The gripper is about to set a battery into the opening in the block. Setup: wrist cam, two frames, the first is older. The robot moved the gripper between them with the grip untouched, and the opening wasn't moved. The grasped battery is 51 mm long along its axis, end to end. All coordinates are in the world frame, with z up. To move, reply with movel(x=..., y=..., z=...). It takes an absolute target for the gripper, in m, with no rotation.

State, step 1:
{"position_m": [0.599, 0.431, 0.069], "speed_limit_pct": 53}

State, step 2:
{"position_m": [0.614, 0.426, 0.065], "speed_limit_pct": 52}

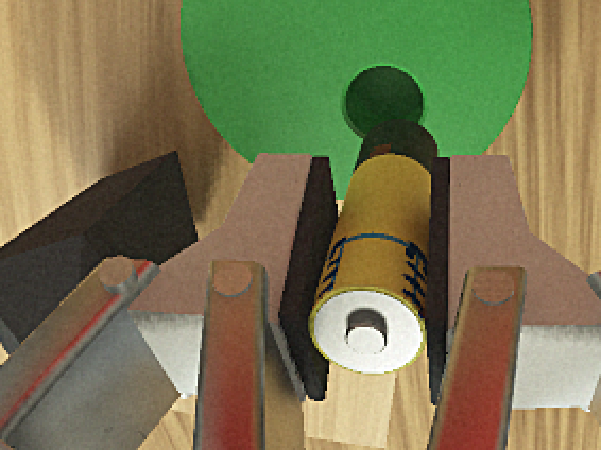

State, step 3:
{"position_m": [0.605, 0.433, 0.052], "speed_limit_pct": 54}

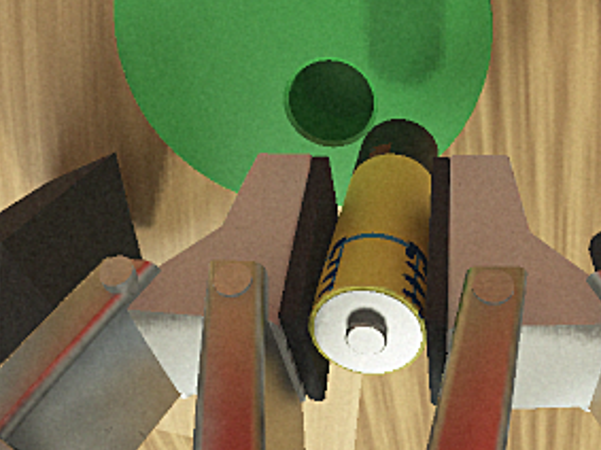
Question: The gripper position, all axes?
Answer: [0.605, 0.433, 0.052]

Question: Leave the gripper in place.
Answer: movel(x=0.605, y=0.433, z=0.052)
